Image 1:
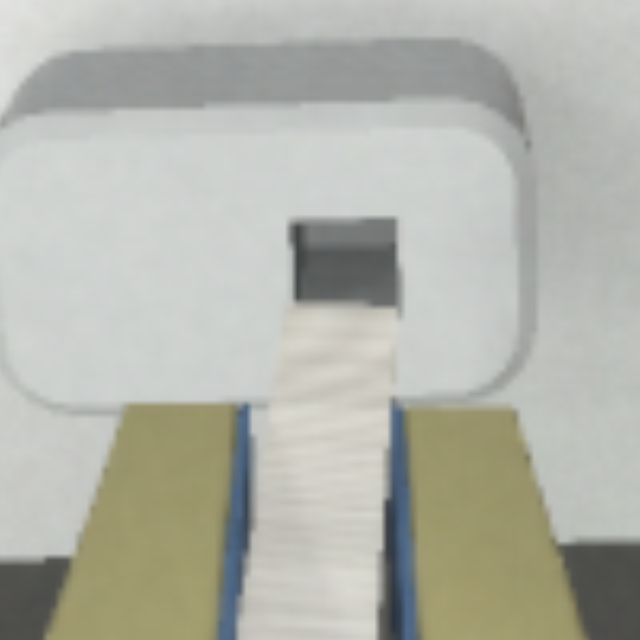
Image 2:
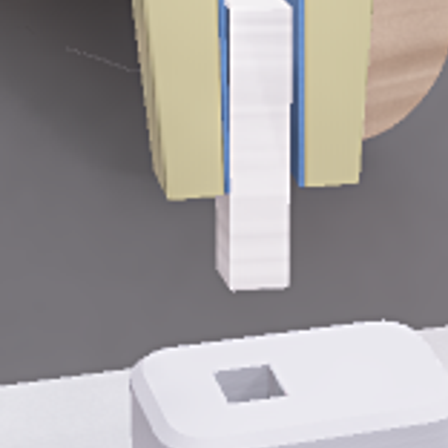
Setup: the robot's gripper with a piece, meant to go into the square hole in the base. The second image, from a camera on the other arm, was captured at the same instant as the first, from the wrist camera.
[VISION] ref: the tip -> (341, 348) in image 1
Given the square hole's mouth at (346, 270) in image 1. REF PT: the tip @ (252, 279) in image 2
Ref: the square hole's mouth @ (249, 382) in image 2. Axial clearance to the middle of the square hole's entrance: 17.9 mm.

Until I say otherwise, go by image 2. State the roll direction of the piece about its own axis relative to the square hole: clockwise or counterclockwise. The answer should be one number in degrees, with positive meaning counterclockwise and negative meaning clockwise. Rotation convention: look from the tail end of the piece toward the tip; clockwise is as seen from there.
-3.5
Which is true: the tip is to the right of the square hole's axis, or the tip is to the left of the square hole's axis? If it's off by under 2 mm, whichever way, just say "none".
none
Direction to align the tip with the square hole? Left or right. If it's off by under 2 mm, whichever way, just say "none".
none
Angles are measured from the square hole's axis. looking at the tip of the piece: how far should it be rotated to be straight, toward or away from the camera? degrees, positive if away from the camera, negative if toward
+9.5°
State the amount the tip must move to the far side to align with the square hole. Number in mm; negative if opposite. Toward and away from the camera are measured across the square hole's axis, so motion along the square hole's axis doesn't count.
1
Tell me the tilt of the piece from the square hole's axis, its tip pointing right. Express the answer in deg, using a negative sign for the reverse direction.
0.6
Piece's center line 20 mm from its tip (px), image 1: (324, 510)
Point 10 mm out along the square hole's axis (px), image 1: (343, 316)
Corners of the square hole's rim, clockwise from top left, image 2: (211, 370), (268, 362), (286, 394), (229, 403)
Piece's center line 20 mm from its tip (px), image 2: (252, 141)
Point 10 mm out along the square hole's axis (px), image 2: (249, 324)
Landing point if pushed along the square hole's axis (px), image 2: (250, 385)
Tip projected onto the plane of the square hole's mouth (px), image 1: (345, 262)
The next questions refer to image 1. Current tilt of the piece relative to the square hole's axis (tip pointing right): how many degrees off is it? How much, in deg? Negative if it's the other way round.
1.5
